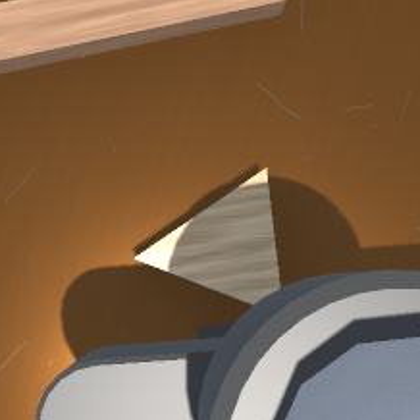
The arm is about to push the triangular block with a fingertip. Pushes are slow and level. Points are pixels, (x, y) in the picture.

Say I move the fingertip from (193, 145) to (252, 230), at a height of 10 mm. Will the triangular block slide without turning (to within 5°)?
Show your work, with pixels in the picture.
In the picture, it goes mostly down.
The center of mass is at (226, 248).
The push's line passes right of the center of mass.
Pushing down, right of the center of mass, turns it clockwise.
Answer: No
